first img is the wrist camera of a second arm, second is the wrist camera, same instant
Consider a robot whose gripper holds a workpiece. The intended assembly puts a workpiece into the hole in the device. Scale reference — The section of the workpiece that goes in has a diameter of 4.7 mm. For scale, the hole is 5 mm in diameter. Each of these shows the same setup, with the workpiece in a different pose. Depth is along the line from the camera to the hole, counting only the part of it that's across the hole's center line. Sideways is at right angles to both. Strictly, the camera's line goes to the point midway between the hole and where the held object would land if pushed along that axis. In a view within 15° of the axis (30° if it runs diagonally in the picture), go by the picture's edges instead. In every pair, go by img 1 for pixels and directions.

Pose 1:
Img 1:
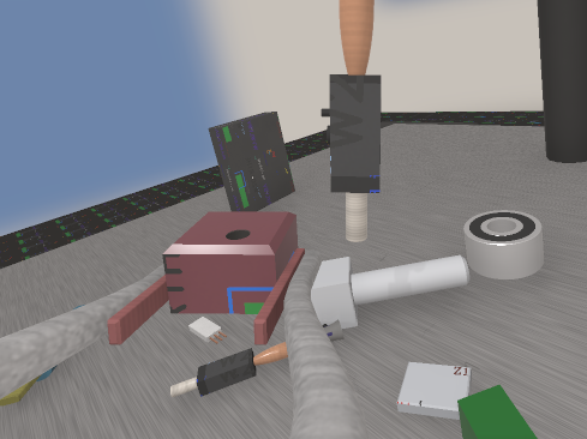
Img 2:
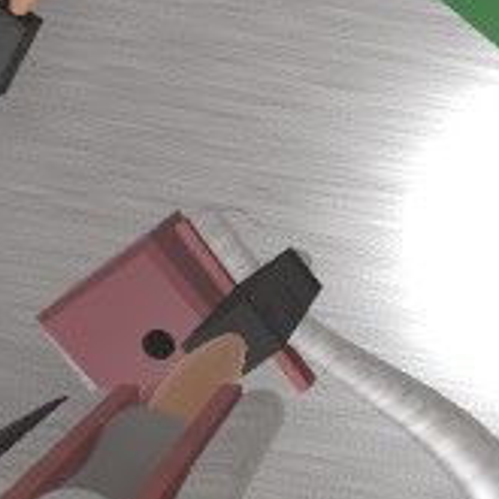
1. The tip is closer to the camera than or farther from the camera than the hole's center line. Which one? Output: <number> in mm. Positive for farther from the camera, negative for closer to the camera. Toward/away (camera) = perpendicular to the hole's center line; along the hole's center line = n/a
-8.3

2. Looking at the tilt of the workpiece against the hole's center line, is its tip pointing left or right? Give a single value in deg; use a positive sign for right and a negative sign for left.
-1

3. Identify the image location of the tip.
(356, 237)

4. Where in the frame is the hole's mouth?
(238, 234)

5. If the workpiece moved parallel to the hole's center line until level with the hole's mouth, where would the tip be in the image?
(356, 238)

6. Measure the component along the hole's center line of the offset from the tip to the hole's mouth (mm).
0.3

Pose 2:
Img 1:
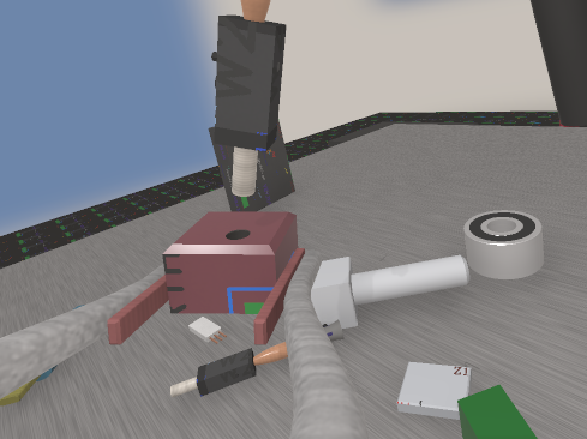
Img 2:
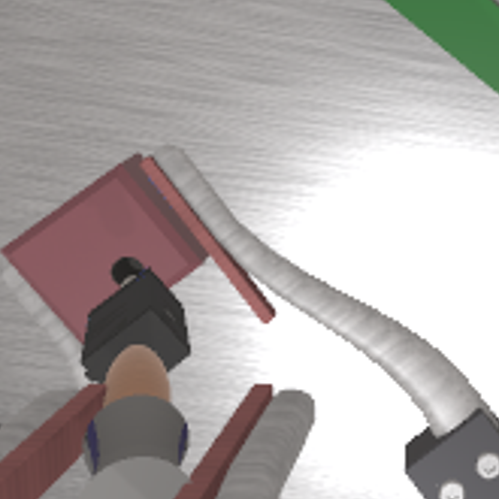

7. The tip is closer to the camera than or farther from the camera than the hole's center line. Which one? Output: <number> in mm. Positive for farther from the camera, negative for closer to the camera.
-3.2

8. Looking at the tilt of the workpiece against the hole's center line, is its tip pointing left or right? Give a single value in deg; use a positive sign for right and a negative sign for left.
-7

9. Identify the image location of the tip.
(243, 191)

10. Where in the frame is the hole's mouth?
(238, 234)

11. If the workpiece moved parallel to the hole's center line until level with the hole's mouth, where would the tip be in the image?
(247, 239)

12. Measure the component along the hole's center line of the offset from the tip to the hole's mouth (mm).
11.1

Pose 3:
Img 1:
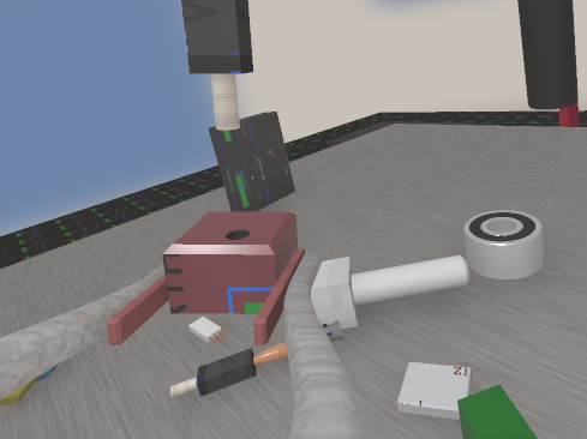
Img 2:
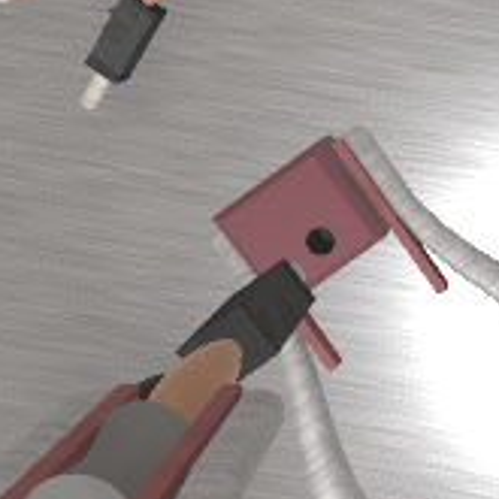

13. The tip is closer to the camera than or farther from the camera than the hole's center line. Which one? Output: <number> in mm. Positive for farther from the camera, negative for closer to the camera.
0.0

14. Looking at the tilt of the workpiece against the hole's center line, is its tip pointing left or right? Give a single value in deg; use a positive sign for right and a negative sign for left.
0

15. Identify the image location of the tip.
(228, 128)

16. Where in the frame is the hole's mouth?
(238, 234)

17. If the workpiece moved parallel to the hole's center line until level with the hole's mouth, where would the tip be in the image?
(238, 234)

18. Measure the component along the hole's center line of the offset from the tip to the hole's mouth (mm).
24.5

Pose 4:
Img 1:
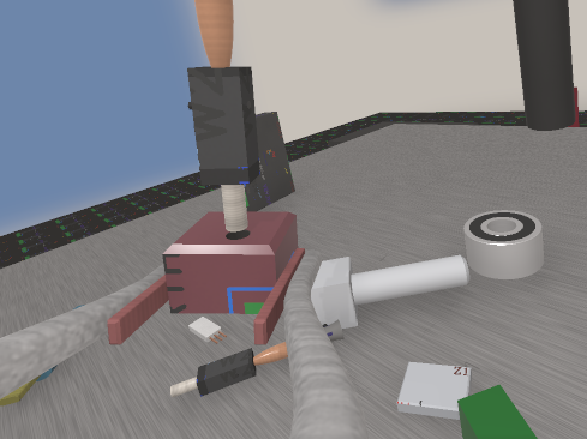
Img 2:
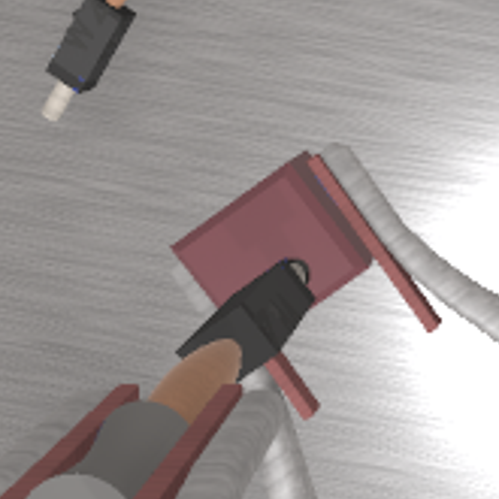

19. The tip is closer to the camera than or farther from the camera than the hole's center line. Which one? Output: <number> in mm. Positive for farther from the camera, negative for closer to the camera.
0.1

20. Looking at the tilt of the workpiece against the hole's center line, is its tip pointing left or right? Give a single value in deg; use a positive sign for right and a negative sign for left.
0

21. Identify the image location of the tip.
(237, 227)

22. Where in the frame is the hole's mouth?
(238, 234)

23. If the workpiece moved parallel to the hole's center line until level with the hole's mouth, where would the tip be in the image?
(237, 234)

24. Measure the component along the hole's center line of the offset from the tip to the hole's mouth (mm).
1.7

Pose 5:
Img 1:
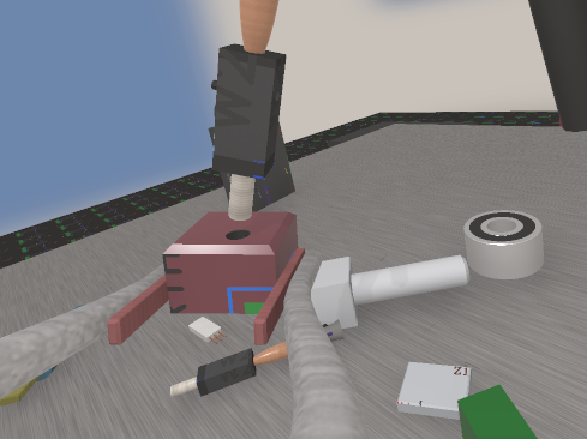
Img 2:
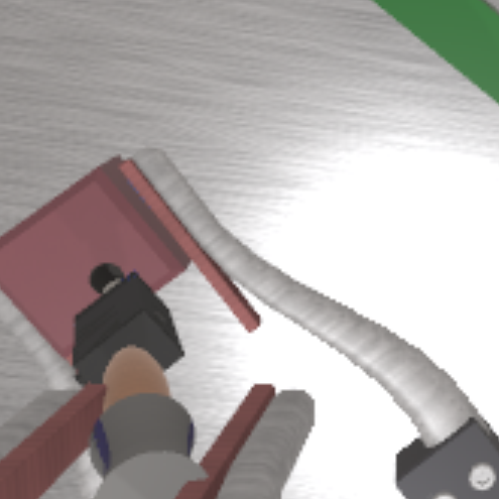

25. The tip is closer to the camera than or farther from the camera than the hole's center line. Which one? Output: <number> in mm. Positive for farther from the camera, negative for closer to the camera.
-3.1

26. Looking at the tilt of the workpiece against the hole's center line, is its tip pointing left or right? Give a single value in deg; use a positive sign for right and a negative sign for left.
-8

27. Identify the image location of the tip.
(240, 215)

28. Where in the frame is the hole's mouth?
(238, 234)

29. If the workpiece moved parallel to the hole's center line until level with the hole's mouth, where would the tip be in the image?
(242, 239)

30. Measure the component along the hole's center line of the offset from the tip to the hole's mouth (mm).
5.8

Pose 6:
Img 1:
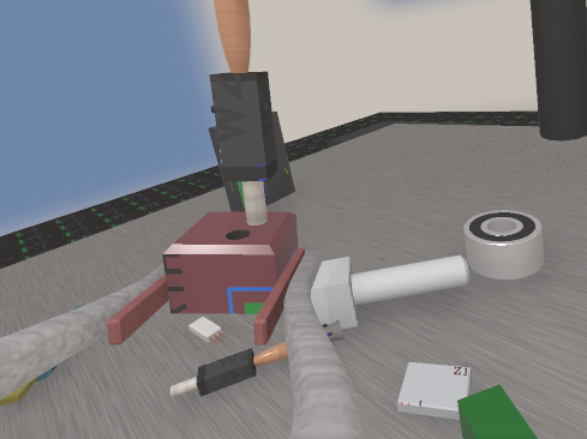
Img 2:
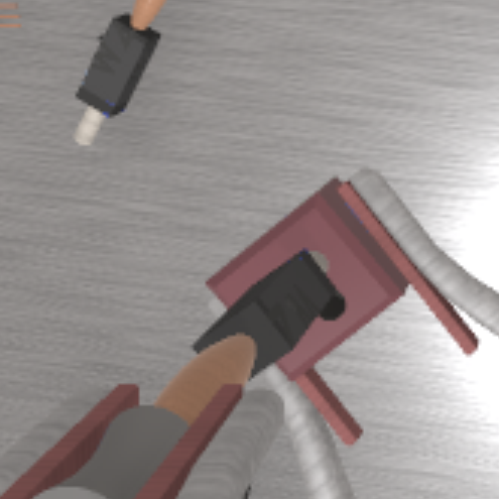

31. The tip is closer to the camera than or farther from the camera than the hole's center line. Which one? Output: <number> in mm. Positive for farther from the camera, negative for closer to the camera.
5.3

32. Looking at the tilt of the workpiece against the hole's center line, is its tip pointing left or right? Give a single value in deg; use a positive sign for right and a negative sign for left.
2

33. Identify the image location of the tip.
(257, 221)

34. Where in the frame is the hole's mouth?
(238, 234)

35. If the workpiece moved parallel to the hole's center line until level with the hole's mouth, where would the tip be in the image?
(257, 222)

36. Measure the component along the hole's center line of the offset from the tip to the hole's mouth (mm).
0.2
